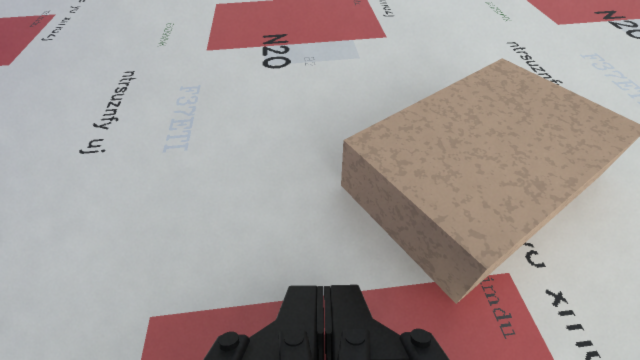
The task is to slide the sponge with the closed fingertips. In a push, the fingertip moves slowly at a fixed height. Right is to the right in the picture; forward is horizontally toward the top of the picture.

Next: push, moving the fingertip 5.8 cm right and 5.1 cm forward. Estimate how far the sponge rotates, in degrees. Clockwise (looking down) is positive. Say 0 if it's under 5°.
0

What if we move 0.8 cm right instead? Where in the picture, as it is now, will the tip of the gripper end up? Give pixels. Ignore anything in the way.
[348, 309]

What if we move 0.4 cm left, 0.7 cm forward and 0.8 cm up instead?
[309, 277]
